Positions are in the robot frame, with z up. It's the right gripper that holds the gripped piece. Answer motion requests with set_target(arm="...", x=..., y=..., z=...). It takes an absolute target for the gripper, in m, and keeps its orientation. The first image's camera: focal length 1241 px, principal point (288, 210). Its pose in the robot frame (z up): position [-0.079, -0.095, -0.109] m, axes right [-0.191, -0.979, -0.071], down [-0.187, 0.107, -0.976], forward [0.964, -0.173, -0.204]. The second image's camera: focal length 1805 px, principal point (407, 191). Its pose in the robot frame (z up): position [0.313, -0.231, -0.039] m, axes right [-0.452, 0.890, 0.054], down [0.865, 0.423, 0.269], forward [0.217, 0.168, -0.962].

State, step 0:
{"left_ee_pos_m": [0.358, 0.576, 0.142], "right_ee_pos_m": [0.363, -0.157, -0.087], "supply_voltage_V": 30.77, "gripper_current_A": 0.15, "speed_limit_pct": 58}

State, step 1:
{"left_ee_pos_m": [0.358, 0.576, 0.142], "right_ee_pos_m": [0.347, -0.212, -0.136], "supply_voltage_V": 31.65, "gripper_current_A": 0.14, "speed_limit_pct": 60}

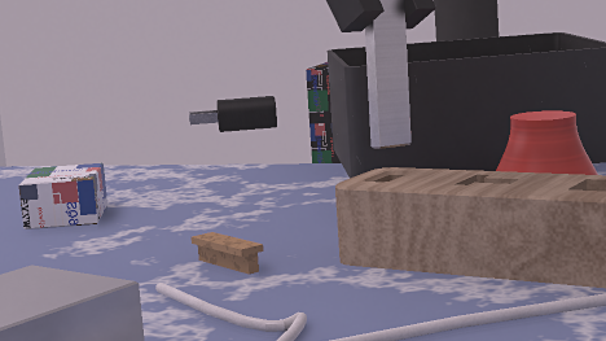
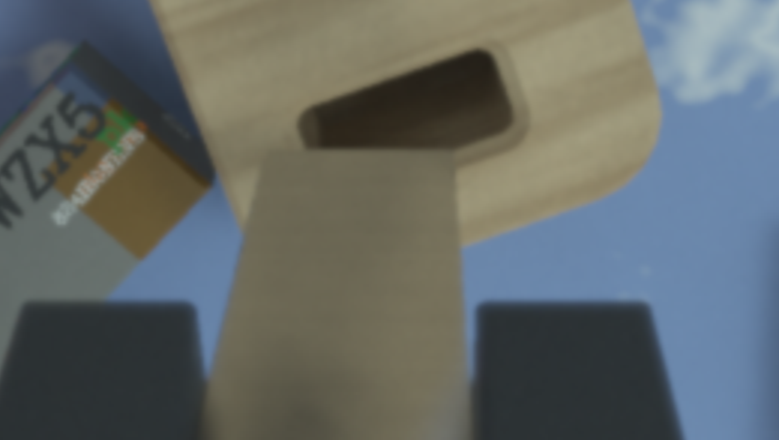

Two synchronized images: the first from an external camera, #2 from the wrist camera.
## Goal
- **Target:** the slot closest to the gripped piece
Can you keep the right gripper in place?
set_target(arm="right", x=0.347, y=-0.212, z=-0.136)
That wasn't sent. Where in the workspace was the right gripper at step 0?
[0.363, -0.157, -0.087]
